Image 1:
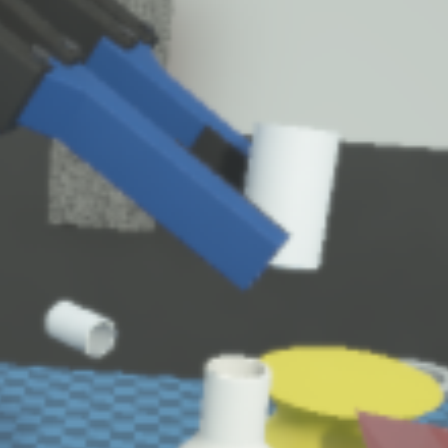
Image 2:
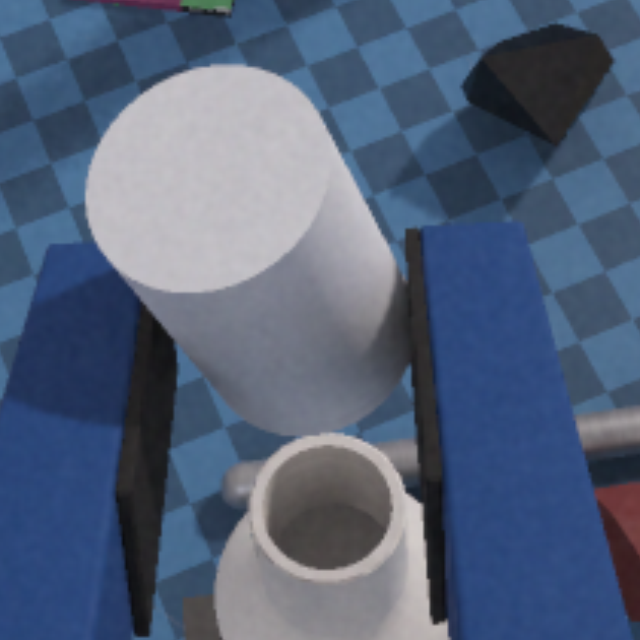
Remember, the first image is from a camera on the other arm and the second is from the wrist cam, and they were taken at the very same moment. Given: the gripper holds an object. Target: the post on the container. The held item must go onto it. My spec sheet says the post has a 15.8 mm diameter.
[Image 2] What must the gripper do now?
Tilt the object's back end 12° to the right, pivoting on its lower end. Shift the object 5.9 mm nearer to the camera. Then slide it straight on.
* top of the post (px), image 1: [239, 367]
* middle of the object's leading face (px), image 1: [276, 262]
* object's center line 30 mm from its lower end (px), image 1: [296, 131]
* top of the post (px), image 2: [327, 506]
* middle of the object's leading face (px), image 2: [311, 334]
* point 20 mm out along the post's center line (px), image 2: [317, 428]
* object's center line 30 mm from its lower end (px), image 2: [208, 179]
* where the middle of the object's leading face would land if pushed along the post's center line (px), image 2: [324, 451]
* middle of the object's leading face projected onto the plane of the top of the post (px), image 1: [262, 372]
